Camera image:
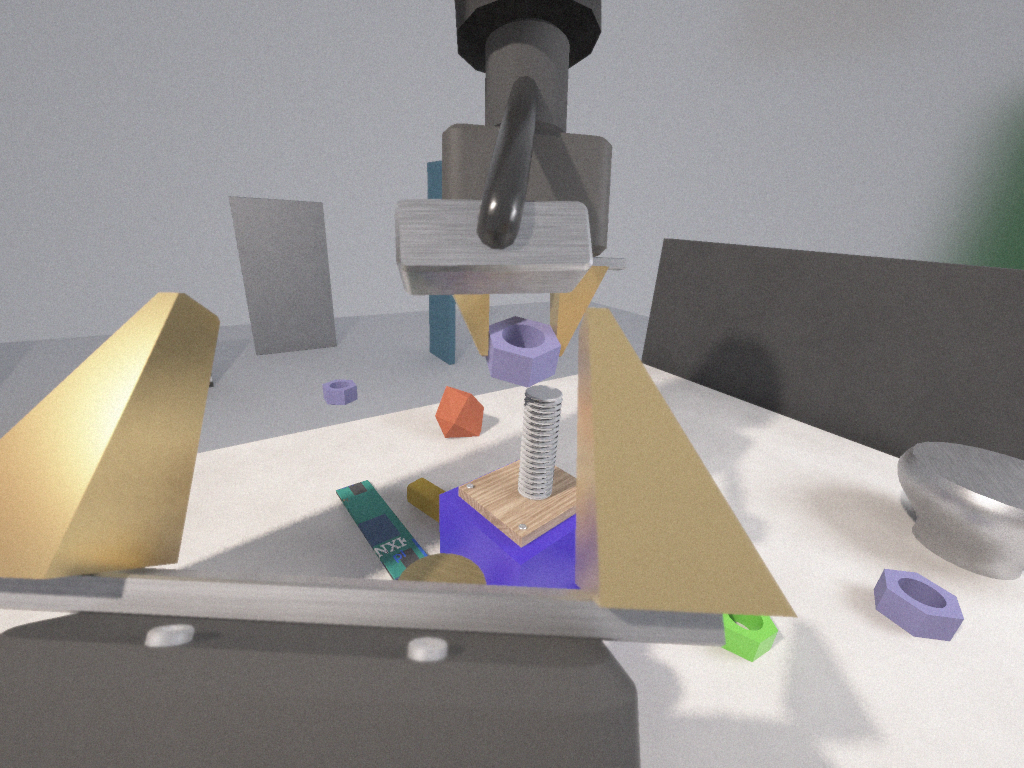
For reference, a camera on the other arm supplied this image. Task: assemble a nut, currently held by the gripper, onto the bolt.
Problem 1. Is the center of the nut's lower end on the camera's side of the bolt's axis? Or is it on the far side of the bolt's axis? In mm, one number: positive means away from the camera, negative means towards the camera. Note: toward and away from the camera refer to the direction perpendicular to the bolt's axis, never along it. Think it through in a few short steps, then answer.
Lower end at [519, 364], bolt at [544, 391]
Gap along the axis ≈ 16.2 mm
Pushed straight on, it lands at [517, 389]
Its miss has a component of 0.1 px away from the camera
Scale that way ≈ 0.62 px/mm
Offset = 0.1 / 0.62 = 0.2 mm
Answer: 0.2

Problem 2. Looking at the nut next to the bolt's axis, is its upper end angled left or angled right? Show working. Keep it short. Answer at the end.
Lower end at [519, 364]
20 mm back along its center line: [523, 336]
If it were straight, that would be at [521, 332]
The difference has a component of 2.5 px right
At about 1.73 px/mm, that's 2.5 / 1.73 = 1.4 mm
Its upper end leans asin(1.4 / 20) = 4° that way, so its lower end points left
Answer: right

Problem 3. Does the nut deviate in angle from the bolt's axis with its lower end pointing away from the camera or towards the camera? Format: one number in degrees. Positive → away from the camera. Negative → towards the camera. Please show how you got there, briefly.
If it were straight, the nut would be seen about 71° from end-on
It's seen about 54° from end-on
Its upper end leans 71 - 54 = 17° towards the camera, so its lower end points away from the camera
Answer: 17

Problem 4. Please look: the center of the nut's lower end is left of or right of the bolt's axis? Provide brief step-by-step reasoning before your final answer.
Lower end at [519, 364], bolt at [544, 391]
Gap along the axis ≈ 16.2 mm
Pushed straight on, it lands at [517, 389]
Its miss has a component of 26.8 px left
Scale that way ≈ 1.63 px/mm
Offset = 26.8 / 1.63 = 16.4 mm
Answer: left
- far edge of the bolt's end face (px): [544, 385]
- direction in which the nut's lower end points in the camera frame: [-0.11, 0.77, 0.63]
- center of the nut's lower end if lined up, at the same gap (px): [546, 366]
